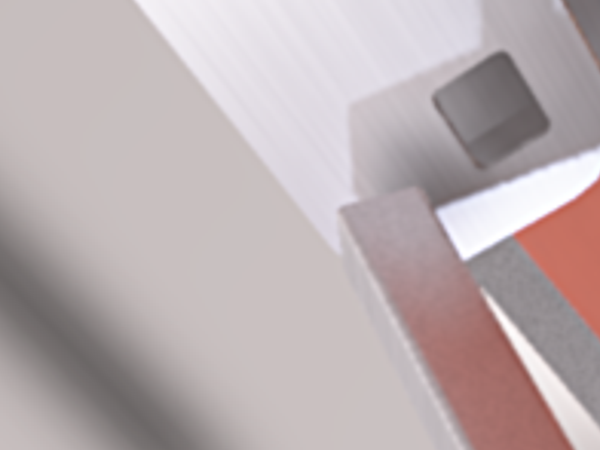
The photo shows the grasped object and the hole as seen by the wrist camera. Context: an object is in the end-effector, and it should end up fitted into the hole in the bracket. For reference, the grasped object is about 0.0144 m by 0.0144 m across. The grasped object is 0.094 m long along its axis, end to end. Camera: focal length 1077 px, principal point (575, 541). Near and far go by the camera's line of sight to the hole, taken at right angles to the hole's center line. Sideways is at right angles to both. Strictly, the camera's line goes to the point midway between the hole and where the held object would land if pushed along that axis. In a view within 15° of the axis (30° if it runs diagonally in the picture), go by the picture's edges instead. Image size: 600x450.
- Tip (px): (383, 231)
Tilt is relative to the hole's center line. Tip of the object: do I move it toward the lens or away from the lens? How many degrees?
Away from the lens, 7°
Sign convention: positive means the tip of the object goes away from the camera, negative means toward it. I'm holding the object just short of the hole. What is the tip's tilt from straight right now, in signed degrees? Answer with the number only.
-7
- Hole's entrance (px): (491, 112)
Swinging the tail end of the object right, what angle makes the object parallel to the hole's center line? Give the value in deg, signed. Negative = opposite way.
-33
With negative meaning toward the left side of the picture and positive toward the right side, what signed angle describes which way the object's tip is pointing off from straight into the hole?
-33°
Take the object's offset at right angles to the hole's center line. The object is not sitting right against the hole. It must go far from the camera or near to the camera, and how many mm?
Near to the camera, by 20.0 mm.
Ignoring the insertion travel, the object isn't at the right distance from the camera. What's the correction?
Bring it closer to the camera.
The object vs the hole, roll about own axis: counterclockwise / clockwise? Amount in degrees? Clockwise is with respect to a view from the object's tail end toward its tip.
Clockwise, 32°
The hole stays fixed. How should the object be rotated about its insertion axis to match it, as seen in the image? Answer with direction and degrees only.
counterclockwise 32 degrees
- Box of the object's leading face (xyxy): [334, 184, 427, 276]
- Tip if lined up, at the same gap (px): (484, 140)
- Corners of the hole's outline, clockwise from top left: (427, 95), (504, 45), (555, 128), (479, 174)
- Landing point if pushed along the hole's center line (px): (395, 201)
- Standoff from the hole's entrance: 11.8 mm
